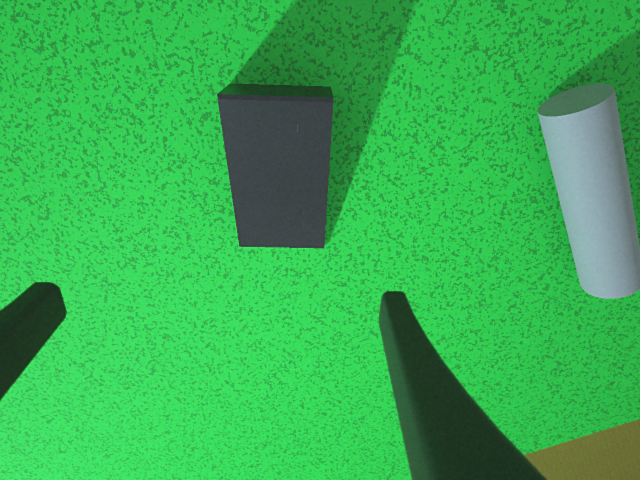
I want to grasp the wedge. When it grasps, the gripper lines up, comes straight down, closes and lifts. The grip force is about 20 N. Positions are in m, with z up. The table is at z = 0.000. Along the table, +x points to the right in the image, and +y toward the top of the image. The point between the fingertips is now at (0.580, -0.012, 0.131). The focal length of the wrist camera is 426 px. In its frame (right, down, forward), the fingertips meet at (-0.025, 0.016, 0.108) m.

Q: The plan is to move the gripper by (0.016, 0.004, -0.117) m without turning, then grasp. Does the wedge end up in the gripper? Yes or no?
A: Yes
